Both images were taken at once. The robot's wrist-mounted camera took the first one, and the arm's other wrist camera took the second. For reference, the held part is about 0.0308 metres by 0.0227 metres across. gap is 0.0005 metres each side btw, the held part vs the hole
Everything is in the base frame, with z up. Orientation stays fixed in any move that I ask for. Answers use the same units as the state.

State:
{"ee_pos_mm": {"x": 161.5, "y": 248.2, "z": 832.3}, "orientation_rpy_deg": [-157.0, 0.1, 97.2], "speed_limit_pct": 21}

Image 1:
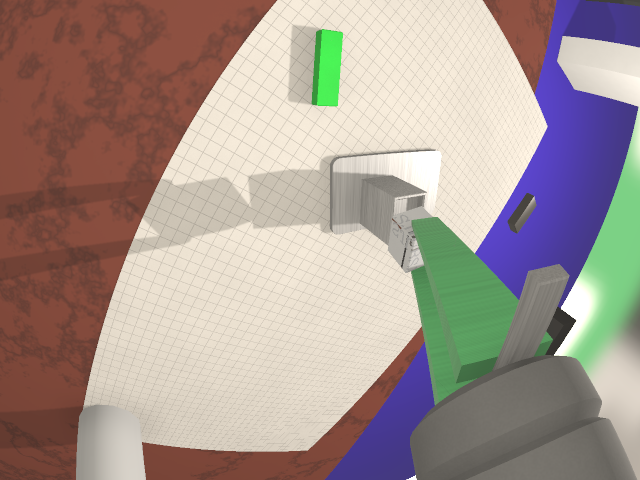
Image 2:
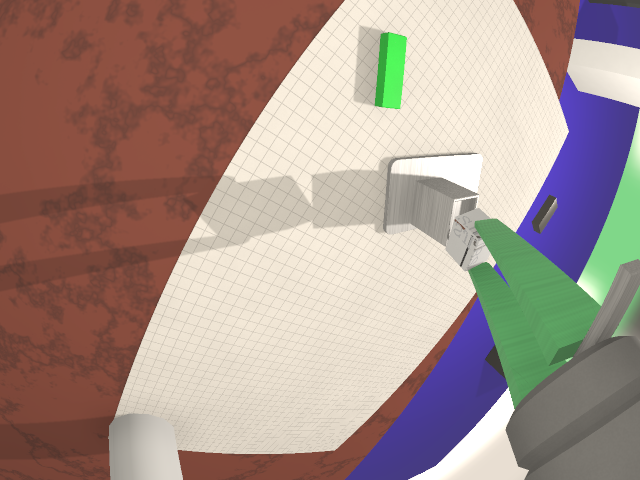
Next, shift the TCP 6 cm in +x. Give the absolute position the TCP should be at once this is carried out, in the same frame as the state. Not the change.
{"x": 221.5, "y": 248.2, "z": 832.3}

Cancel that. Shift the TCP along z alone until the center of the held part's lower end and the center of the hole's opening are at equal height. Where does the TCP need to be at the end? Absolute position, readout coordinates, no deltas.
{"x": 161.5, "y": 248.2, "z": 823.3}
